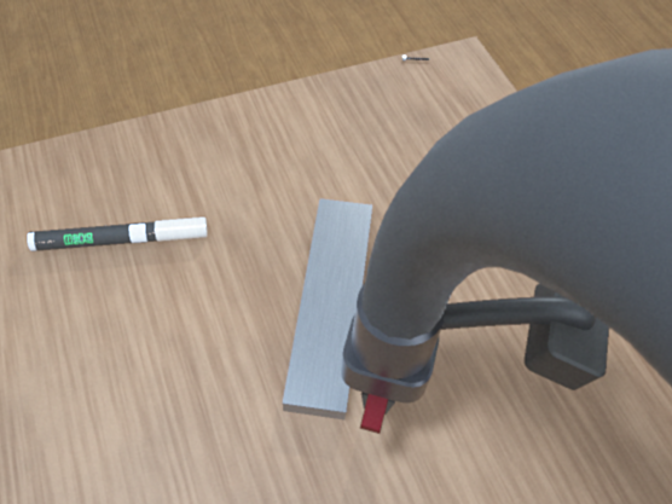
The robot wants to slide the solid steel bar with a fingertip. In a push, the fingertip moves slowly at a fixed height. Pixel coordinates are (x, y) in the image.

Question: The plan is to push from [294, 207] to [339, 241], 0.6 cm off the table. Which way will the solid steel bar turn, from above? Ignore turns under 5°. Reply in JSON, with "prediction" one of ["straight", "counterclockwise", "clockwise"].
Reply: {"prediction": "clockwise"}
